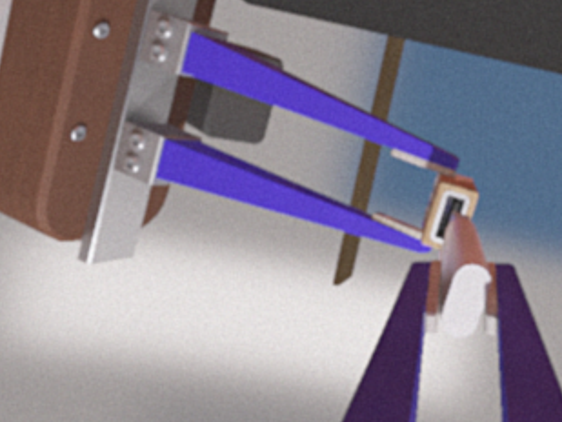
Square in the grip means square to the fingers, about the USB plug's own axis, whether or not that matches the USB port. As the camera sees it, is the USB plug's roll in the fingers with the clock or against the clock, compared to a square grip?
with the clock
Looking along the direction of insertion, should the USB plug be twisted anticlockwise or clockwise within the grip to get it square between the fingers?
anticlockwise
